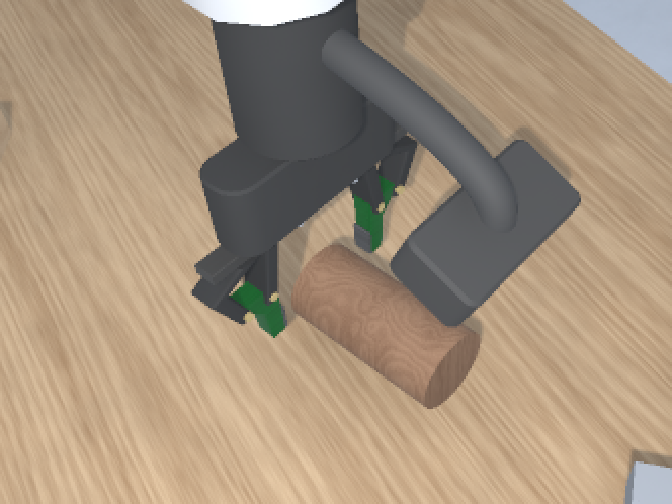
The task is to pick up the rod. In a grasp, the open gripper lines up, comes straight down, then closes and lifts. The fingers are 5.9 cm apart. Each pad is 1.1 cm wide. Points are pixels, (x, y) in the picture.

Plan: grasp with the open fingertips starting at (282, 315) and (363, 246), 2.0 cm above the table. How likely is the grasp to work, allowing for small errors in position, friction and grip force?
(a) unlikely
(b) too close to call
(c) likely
c
